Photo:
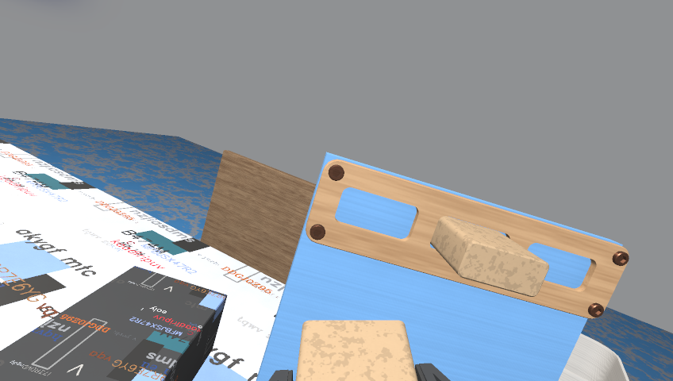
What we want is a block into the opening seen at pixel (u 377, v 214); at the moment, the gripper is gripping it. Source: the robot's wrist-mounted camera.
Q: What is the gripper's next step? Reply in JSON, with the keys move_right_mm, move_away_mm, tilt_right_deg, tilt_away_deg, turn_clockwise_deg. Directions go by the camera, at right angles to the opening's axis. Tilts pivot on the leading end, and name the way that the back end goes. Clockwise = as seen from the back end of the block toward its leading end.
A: {"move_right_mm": 23.3, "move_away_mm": -22.5, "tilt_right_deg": 7, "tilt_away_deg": -9, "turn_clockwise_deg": 18}

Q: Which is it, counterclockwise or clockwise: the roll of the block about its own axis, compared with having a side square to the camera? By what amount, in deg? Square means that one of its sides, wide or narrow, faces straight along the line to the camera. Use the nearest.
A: 3° clockwise

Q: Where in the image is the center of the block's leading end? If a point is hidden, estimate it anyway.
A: [353, 336]

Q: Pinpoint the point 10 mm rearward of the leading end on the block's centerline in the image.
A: [354, 360]

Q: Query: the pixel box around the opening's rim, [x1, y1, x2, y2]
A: [332, 185, 421, 243]

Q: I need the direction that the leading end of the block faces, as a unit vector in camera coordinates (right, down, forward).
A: [0.00, -0.39, 0.92]

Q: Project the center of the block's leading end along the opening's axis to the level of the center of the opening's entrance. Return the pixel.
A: [343, 276]

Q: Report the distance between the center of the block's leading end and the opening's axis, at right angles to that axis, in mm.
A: 32.3
